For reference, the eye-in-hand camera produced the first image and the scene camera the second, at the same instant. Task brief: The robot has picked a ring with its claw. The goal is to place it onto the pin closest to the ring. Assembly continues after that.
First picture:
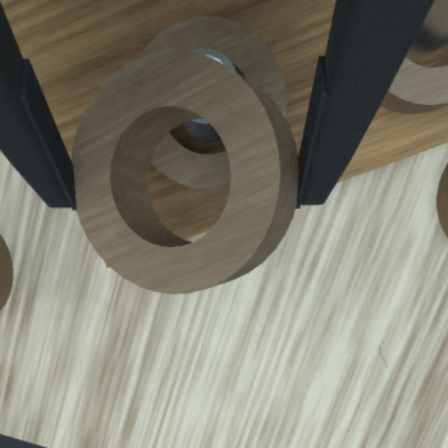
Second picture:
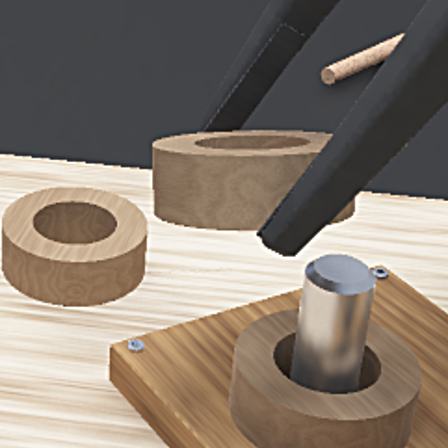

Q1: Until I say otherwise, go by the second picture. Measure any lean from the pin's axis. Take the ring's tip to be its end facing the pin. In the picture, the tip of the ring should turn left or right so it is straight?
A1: left
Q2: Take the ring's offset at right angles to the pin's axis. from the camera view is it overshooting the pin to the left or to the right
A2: to the left
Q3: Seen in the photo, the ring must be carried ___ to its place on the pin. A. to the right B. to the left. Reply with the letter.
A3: A
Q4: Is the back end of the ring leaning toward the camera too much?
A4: No
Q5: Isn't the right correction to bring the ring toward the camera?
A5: No
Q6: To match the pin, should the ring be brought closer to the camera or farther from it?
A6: Farther
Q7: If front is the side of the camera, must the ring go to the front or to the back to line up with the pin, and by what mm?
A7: To the back, 8.3 mm.
